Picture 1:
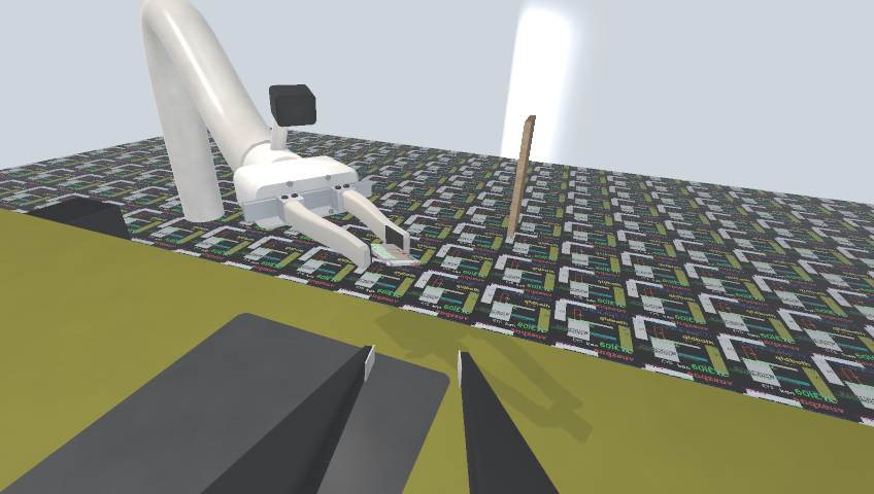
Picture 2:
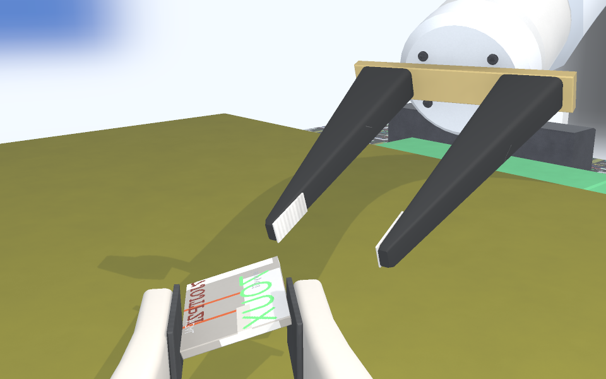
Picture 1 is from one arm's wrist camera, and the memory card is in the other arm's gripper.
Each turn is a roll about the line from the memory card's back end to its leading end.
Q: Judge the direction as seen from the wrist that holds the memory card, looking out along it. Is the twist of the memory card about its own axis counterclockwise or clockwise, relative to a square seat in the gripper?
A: counterclockwise

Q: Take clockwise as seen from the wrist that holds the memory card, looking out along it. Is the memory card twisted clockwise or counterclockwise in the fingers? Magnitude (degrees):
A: 16° counterclockwise

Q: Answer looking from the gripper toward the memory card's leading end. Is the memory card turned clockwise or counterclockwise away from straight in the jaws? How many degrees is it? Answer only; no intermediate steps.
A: 16° counterclockwise
